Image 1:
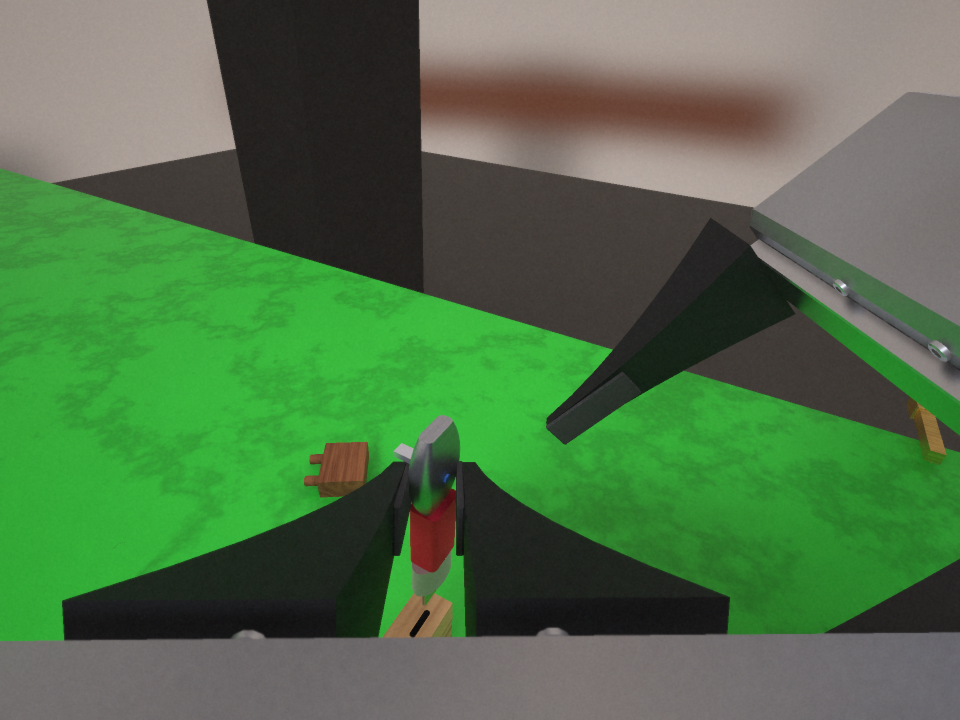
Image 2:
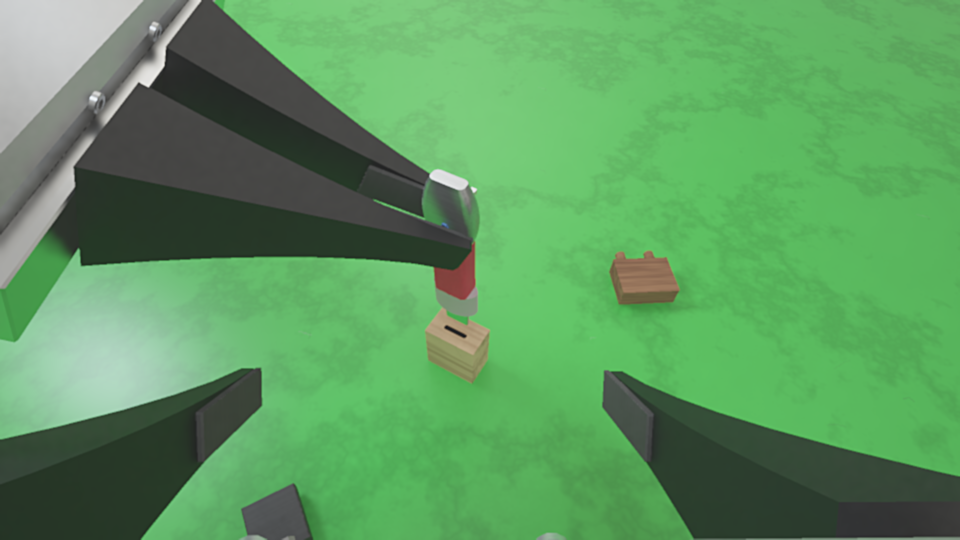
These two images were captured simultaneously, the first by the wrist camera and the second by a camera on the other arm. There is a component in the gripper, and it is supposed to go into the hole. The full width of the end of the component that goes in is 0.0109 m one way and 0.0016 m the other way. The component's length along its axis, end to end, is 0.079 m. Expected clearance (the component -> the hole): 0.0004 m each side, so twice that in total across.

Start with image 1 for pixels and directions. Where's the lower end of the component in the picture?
x=431, y=593
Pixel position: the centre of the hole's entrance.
x=419, y=623
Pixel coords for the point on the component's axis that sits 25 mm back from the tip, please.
x=432, y=550
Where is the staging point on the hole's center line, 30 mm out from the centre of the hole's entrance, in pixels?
x=418, y=573
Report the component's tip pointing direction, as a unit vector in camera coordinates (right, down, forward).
[-0.07, 0.82, 0.56]
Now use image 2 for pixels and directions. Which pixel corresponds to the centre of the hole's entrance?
x=455, y=331
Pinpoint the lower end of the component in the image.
x=457, y=319
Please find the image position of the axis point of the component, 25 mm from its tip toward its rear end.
x=455, y=284
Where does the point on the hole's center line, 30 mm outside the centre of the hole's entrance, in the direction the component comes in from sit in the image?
x=454, y=292
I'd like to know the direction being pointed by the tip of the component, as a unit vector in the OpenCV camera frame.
[0.00, 0.62, 0.79]
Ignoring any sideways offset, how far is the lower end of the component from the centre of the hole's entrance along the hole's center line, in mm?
16.7 mm
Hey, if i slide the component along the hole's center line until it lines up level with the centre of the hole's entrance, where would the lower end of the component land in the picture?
x=457, y=340
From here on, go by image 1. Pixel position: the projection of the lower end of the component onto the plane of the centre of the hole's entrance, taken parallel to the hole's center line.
x=431, y=620
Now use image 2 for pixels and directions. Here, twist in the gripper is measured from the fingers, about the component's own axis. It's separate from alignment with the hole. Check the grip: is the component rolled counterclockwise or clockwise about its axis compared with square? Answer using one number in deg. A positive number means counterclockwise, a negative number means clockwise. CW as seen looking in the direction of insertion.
-30.5
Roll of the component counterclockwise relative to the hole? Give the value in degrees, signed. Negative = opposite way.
-0.4
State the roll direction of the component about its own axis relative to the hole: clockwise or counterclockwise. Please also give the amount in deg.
0.4° clockwise
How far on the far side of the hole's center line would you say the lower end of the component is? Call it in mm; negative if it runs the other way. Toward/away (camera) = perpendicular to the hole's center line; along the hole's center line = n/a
-4.5
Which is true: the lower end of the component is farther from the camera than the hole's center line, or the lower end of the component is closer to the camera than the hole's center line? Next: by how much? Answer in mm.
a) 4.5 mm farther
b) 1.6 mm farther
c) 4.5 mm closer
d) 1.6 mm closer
c
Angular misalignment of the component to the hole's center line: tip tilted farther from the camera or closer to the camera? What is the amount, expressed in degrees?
1.3° farther
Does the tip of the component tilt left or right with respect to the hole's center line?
right
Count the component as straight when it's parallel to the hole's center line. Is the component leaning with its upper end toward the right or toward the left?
Its upper end is leaning toward the left.
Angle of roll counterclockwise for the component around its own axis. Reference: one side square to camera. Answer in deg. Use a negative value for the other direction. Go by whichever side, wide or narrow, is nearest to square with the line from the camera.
-34.7
